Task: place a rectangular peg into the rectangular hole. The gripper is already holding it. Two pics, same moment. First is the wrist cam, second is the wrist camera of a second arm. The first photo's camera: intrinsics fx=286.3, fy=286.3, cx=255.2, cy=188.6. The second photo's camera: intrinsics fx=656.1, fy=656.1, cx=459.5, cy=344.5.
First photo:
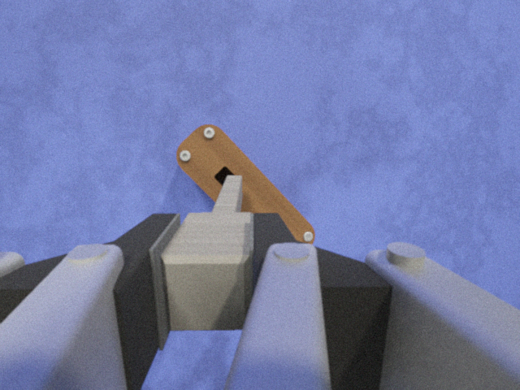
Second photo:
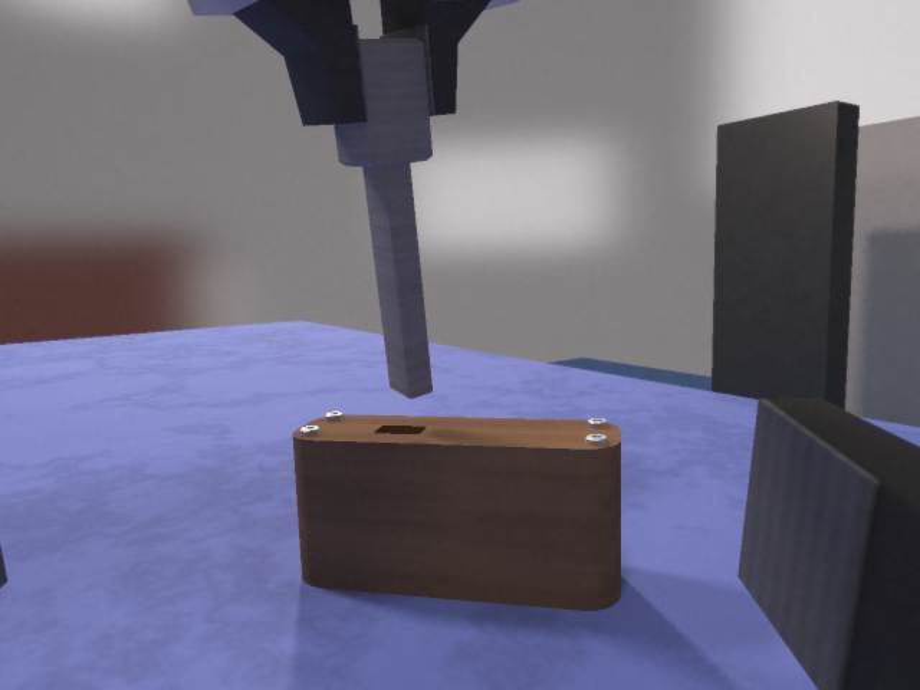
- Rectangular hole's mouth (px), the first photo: (228, 180)
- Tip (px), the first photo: (234, 187)
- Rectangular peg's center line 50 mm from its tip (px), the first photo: (223, 232)
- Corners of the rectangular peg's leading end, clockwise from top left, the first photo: (226, 175), (242, 175), (242, 199), (227, 199)
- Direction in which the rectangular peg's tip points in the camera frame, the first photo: [-0.01, -0.25, 0.97]
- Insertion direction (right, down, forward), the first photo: [-0.17, -0.09, 0.98]
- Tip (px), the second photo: (411, 388)
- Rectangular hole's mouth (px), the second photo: (400, 429)
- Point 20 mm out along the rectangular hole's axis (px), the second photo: (397, 351)
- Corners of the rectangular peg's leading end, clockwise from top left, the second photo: (388, 386), (411, 379), (434, 391), (410, 399)
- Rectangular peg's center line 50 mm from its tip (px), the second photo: (388, 185)
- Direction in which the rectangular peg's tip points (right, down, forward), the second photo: [0.08, 0.94, 0.34]
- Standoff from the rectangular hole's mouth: 10.6 mm
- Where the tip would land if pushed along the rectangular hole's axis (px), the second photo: (412, 430)
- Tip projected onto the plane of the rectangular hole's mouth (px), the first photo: (232, 185)

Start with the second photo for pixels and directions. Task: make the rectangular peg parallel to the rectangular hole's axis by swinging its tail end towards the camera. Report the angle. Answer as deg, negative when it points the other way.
-12.3

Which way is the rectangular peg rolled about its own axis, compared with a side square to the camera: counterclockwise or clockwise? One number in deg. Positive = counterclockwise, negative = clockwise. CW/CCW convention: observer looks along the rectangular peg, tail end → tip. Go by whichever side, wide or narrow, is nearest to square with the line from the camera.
28.8

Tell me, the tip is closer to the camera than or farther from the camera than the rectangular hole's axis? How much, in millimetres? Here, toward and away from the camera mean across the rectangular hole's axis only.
Closer, 1.3 mm

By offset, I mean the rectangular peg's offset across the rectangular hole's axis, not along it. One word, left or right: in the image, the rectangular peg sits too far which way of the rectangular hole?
right

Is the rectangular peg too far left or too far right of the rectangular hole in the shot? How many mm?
Right, 3.0 mm

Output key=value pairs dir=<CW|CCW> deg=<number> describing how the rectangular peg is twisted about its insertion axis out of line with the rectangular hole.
dir=CW deg=42.8

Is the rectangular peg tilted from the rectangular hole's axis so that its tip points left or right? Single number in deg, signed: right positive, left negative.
3.9

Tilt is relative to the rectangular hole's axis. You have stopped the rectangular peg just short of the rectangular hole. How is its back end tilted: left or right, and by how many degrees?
Left, 3.9°
